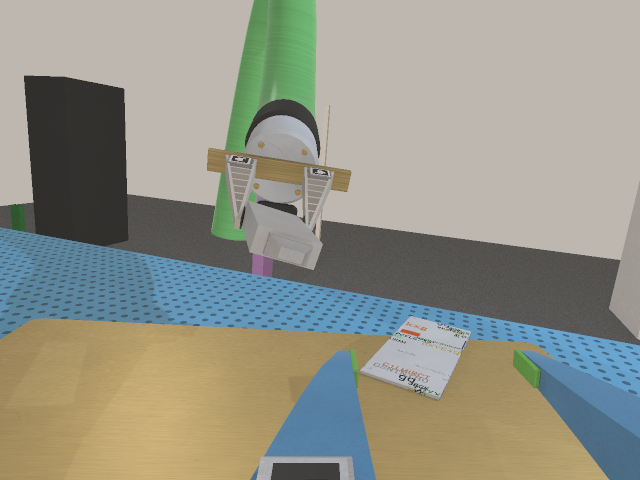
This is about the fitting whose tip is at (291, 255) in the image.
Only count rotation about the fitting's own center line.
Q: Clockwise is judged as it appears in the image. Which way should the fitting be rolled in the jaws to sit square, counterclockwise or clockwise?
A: counterclockwise
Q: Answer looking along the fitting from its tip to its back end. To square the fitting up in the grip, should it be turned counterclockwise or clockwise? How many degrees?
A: counterclockwise, 10°
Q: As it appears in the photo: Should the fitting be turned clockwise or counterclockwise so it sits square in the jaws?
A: counterclockwise
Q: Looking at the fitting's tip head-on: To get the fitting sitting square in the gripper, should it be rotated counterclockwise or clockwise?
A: counterclockwise
